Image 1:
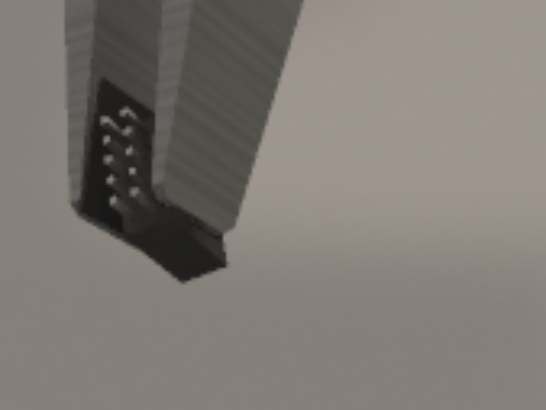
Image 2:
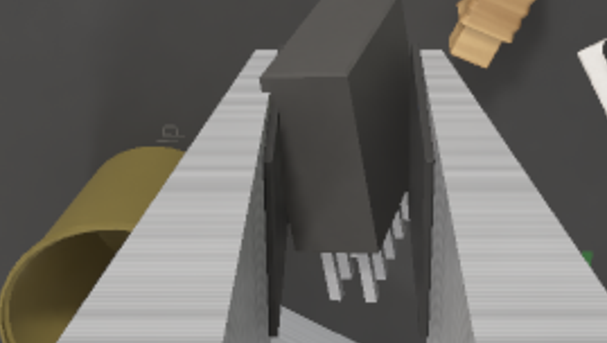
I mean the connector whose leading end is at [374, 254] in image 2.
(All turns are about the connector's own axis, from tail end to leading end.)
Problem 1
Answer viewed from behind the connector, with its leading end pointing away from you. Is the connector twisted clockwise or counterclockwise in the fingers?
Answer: clockwise

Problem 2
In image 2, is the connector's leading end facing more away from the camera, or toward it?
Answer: away
